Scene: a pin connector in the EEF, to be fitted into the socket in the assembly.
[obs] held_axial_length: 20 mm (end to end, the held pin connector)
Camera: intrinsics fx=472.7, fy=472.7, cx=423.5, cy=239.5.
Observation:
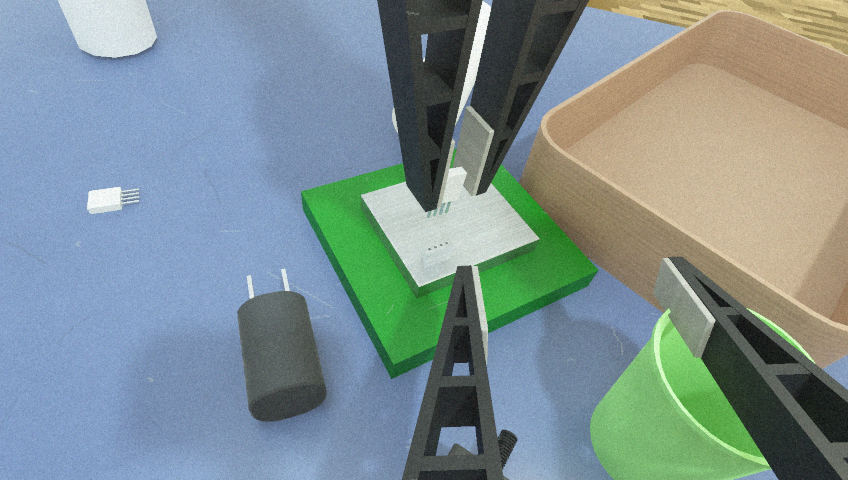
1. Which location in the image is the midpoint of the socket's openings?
[438, 245]
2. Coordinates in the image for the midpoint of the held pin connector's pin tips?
[437, 214]
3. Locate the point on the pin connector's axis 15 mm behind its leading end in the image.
[447, 183]
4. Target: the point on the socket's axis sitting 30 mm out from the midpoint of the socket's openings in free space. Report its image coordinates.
[450, 189]
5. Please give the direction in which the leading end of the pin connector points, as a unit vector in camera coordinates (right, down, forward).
[-0.20, 0.67, 0.71]
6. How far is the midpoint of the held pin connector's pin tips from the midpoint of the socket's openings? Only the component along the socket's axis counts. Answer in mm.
15.6 mm
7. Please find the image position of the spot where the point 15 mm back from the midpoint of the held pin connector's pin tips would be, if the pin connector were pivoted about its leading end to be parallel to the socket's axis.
[443, 184]
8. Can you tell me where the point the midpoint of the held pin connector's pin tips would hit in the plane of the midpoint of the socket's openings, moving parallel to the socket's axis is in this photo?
[431, 242]
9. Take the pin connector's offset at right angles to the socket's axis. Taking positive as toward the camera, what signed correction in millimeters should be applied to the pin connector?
+0.8 mm
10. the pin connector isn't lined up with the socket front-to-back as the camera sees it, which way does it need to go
forward, toward the camera
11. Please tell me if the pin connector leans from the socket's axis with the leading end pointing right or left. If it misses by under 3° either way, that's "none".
Left
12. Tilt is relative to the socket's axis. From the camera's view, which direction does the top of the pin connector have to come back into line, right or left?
Left
